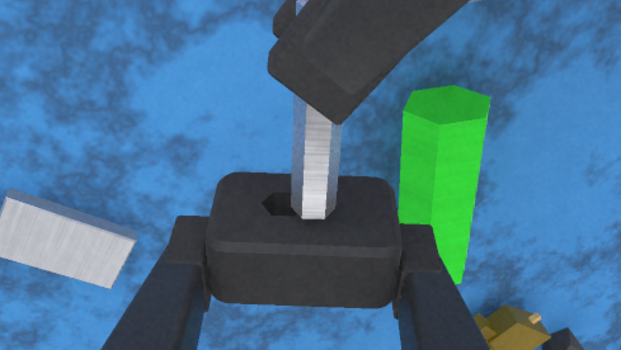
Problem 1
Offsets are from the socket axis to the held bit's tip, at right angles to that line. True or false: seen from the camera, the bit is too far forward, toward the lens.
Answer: True

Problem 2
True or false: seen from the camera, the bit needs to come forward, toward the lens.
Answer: False

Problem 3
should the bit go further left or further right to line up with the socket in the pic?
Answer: further left
